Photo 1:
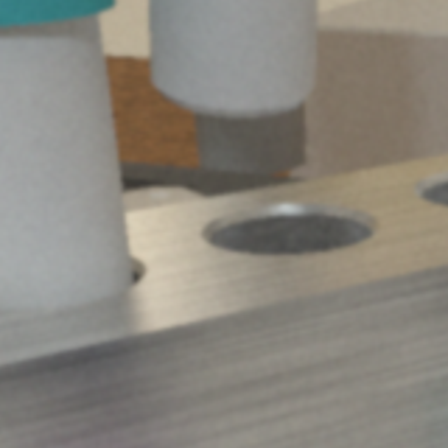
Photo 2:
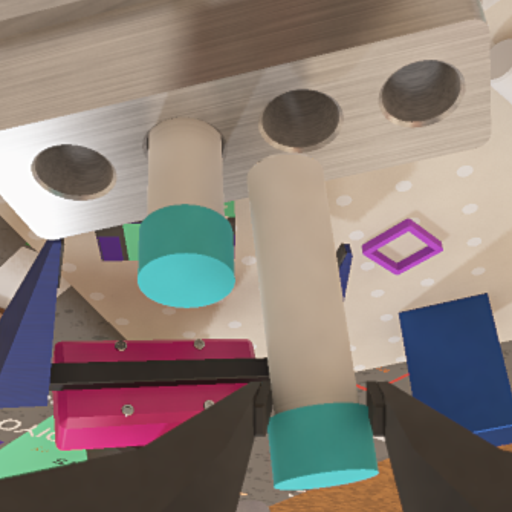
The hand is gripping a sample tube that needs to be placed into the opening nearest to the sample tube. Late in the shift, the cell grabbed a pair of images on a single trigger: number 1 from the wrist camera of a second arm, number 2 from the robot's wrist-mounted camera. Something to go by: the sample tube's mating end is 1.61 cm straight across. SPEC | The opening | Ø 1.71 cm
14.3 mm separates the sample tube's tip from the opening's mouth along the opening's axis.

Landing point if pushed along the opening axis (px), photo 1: (246, 232)
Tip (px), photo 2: (284, 171)
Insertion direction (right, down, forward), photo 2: [-0.09, -0.86, 0.49]
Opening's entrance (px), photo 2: (301, 122)
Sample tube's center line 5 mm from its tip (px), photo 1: (233, 37)
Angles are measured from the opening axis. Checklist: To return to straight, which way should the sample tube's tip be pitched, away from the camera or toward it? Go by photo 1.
The tip should be pitched 10.2° toward the camera.
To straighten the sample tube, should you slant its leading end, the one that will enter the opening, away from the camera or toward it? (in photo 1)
toward
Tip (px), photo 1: (233, 88)
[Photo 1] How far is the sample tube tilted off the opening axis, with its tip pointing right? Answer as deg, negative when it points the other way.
-5.2
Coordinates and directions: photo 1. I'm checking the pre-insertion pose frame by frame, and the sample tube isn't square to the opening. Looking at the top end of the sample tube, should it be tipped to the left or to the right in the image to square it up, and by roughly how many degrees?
To the left, about 5.2°
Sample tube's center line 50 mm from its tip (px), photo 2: (316, 404)
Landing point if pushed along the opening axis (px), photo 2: (279, 121)
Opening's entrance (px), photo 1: (290, 228)
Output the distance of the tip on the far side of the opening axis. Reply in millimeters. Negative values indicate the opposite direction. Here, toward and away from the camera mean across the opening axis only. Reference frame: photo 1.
-0.6
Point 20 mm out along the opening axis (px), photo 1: (276, 24)
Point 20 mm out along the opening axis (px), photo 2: (309, 193)
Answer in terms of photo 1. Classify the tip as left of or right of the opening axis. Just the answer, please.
Left
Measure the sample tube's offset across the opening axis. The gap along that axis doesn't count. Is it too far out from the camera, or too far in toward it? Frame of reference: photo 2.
Too far in toward the camera, 0.9 mm.
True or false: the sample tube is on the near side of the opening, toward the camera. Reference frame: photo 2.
True
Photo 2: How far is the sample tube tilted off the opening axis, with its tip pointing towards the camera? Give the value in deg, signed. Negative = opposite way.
11.3
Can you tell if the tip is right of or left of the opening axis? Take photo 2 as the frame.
Left
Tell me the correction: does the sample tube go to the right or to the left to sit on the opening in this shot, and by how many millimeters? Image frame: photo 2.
To the right, 4.6 millimeters
